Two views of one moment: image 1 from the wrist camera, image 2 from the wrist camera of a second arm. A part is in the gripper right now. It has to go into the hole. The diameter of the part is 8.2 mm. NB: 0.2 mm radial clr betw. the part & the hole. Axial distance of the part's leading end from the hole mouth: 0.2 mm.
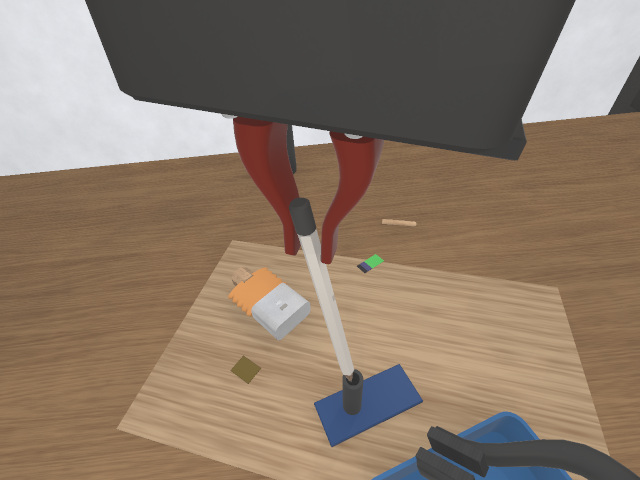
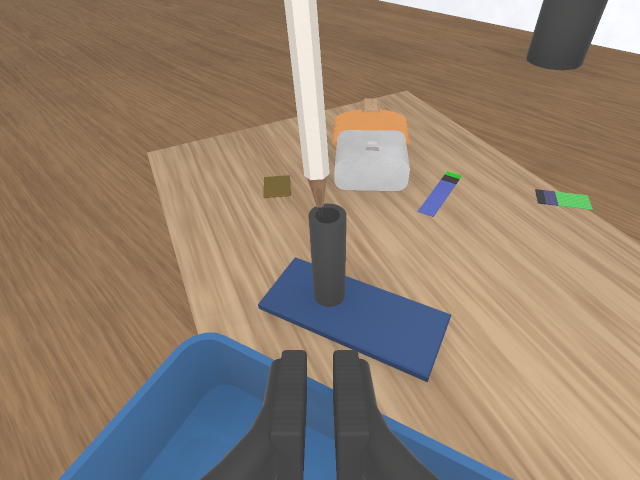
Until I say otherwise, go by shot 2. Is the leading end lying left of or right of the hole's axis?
left
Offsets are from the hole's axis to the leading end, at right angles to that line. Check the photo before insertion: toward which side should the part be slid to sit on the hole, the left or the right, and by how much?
The right, 2.4 mm
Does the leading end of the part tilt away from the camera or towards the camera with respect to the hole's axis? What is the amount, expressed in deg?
towards, 9°
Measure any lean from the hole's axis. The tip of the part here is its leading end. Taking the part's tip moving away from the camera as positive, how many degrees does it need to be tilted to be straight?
9°
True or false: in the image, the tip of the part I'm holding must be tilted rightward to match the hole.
False
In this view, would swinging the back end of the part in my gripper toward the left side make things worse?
Yes
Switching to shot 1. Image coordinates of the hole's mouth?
(352, 378)
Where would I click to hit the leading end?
(351, 381)
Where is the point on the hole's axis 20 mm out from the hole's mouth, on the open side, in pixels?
(353, 363)
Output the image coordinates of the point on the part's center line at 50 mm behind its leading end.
(337, 337)
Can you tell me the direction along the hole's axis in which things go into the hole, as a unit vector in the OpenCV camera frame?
[0.07, 0.73, 0.69]
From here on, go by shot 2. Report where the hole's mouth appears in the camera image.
(327, 215)
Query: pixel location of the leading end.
(320, 215)
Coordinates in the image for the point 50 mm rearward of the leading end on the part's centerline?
(306, 61)
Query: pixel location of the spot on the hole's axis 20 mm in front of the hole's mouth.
(326, 166)
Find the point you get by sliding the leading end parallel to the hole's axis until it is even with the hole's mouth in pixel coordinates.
(320, 215)
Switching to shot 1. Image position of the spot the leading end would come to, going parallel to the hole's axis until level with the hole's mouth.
(351, 382)
